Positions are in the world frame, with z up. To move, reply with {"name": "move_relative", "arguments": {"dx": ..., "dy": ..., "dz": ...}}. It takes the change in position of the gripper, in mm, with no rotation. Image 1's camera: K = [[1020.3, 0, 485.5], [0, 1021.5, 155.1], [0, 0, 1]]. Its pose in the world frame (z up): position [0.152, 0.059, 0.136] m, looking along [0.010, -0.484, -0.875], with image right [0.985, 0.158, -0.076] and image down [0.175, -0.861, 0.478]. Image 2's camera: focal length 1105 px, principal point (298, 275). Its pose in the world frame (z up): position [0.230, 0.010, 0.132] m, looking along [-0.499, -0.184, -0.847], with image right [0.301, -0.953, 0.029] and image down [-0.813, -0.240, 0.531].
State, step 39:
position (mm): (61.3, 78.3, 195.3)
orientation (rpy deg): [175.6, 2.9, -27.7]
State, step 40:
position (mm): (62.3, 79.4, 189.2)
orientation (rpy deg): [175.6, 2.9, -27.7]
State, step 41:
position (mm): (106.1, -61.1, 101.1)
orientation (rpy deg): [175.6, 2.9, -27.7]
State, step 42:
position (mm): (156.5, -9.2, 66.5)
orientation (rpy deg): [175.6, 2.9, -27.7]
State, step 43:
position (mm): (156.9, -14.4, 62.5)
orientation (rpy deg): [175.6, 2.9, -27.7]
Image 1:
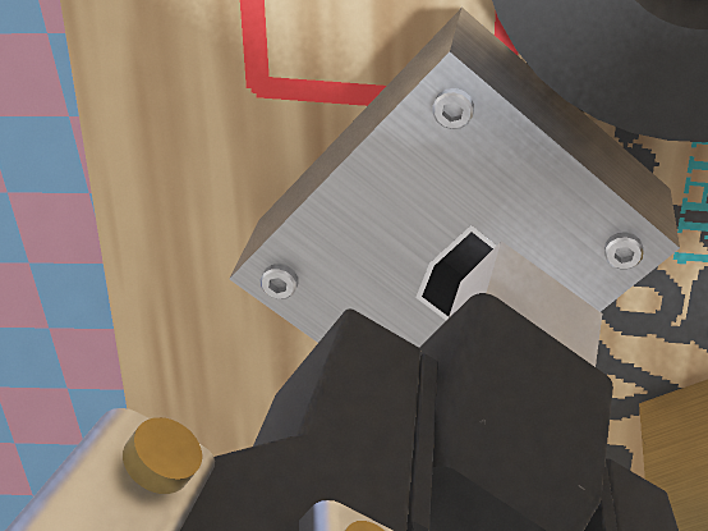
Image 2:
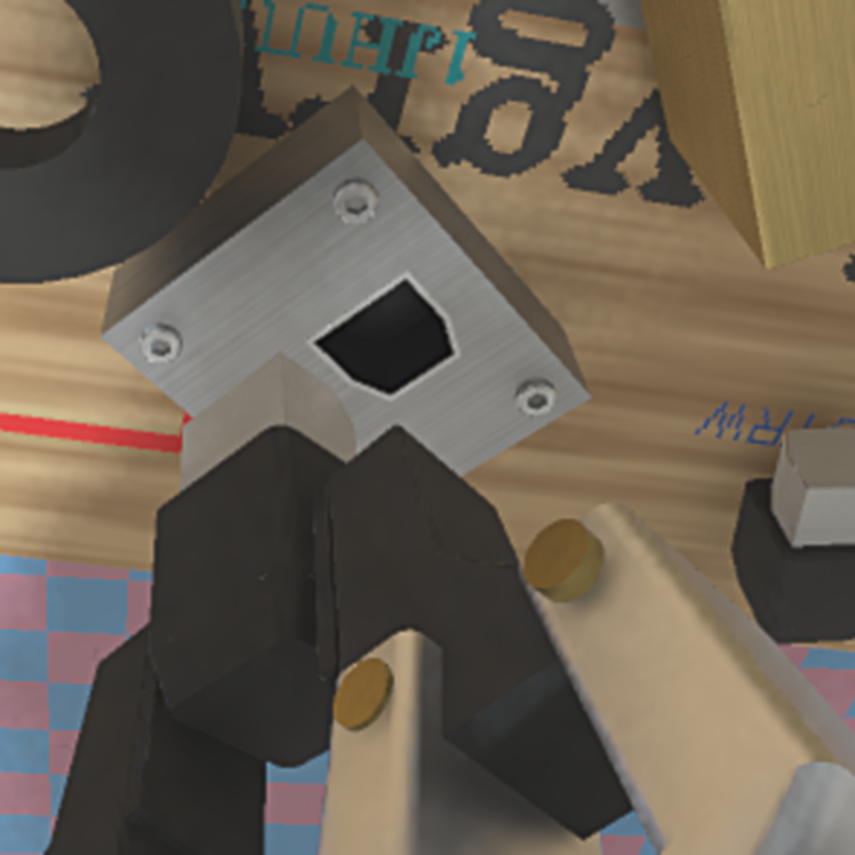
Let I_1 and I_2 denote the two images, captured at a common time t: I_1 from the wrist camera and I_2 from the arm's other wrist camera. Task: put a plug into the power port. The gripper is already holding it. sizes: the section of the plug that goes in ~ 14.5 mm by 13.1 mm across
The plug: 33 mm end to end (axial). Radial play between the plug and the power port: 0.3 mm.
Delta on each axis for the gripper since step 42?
(0.4, -5.2, -4.0)
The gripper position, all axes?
(156.9, -14.4, 62.5)
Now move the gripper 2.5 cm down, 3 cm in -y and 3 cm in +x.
{"name": "move_relative", "arguments": {"dx": 30.0, "dy": -30.0, "dz": -25.0}}
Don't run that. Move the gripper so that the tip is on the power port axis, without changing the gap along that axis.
{"name": "move_relative", "arguments": {"dx": -3.9, "dy": -17.1, "dz": 0.0}}
